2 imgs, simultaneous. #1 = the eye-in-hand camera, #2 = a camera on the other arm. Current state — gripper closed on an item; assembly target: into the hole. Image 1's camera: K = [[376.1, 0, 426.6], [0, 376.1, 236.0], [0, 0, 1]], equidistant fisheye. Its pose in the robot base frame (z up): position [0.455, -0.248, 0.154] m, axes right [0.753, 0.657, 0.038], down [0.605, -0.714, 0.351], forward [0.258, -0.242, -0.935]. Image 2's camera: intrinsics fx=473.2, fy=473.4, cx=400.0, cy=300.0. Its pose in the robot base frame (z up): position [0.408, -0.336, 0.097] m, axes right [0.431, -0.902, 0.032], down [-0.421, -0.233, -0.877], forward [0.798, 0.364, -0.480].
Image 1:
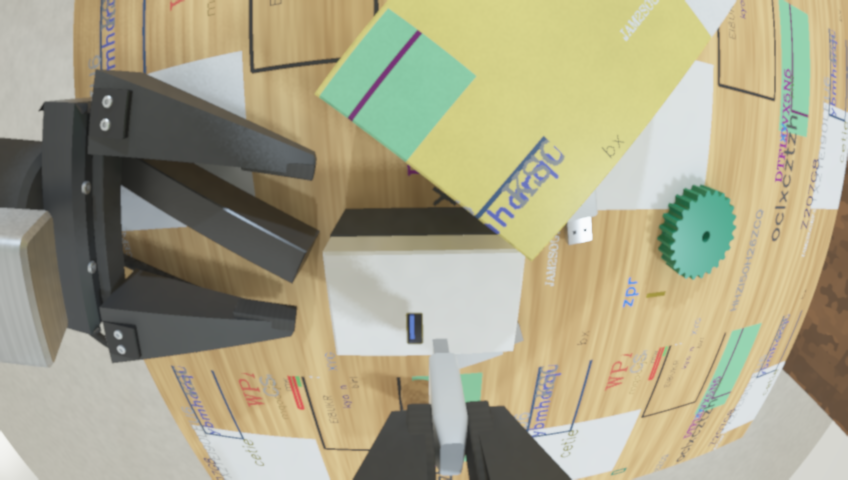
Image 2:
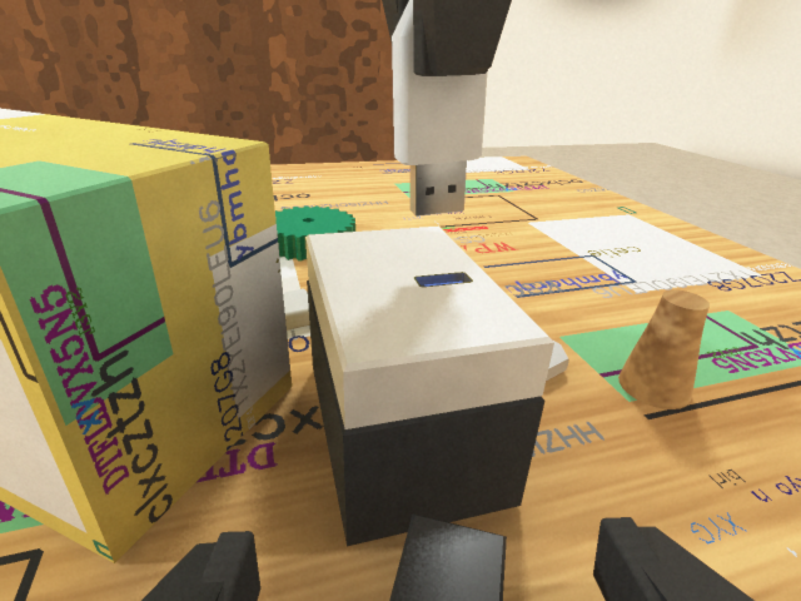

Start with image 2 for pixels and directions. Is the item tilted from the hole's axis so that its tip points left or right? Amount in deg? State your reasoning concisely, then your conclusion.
Tip at [437, 211]
20 mm back along its center line: [439, 120]
If it were straight, that would be at [443, 120]
The difference has a component of 4.4 px left
At about 4.7 px/mm, that's 4.4 / 4.7 = 0.9 mm
Its rear end leans asin(0.9 / 20) = 3° that way, so its tip points right
So: Right, 3°
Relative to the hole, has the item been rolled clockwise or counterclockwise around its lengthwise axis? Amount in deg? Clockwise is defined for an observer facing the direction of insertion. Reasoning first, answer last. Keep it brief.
Across its tip, its midline runs from [412, 214] to [460, 208]
Matched to the hole, that would run from [412, 213] to [461, 208]
So it's rolled about 1° counterclockwise
So: Counterclockwise, 1°
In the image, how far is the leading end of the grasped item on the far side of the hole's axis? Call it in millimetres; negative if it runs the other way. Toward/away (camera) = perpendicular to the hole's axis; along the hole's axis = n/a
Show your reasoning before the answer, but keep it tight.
Image 2: tip at [437, 211], hole at [443, 279]
Image 1: tip at [439, 354], hole at [414, 328]
Let g be the gap along the axis, d the offset away from image 2's camera, and s the offset to the right in image 2
s ≈ -2.7 mm
In image 2 it looks 15.7 mm out along the axis: 0.9 g + 0.44 d + 0.01 s = 15.7
In image 1 it looks 7.6 mm across the axis (right is positive): 0.93 d - 0.36 s = 7.6
Solving: g = 14.0 mm, d = 7.1 mm
So: 7.1
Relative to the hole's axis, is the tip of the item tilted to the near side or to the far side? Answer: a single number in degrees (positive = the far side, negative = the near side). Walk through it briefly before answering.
If it were straight, the item would be seen about 72° from end-on
It's seen about 71° from end-on
Its rear end leans 72 - 71 = 1° to the near side, so its tip points to the far side
So: 1
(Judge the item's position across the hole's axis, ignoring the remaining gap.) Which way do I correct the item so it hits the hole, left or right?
right
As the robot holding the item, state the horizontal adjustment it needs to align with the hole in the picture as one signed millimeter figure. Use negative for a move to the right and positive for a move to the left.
-2.7 mm
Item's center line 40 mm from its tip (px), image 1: [451, 454]
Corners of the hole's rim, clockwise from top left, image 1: [406, 313], [422, 313], [422, 343], [407, 343]
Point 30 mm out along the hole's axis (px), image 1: [415, 390]
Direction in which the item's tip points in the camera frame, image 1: [-0.03, -0.30, 0.95]
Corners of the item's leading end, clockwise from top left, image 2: [409, 210], [457, 205], [464, 211], [415, 217]
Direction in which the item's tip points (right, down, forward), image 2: [0.02, 0.87, 0.49]
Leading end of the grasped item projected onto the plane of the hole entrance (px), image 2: [433, 266]
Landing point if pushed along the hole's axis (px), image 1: [437, 328]
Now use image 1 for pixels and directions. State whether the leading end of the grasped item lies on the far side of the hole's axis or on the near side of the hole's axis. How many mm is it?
Far side, 0.5 mm
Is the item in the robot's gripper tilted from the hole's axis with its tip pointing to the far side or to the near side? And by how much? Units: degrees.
Far side, 3°
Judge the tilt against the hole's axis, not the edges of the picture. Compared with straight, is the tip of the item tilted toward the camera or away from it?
The tip is tilted 3° away from the camera.
